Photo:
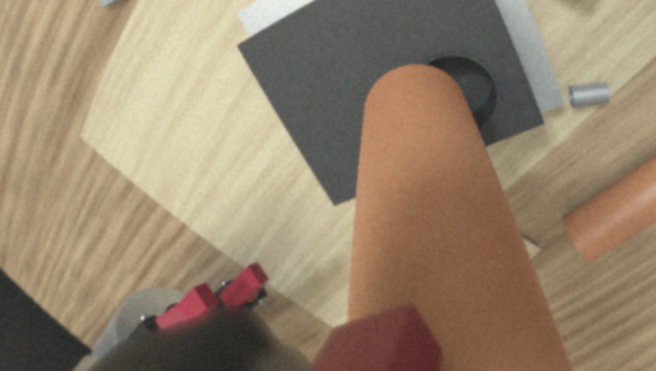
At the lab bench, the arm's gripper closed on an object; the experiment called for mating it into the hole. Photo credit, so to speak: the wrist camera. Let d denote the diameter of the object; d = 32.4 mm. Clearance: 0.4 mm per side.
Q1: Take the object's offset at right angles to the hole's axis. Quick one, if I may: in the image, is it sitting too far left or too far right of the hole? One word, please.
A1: left
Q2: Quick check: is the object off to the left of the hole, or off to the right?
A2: It's off to the left.
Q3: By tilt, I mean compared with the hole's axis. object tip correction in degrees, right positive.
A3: 7
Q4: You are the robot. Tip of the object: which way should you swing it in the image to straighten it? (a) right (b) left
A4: a
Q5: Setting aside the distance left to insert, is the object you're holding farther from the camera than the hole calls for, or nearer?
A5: Nearer
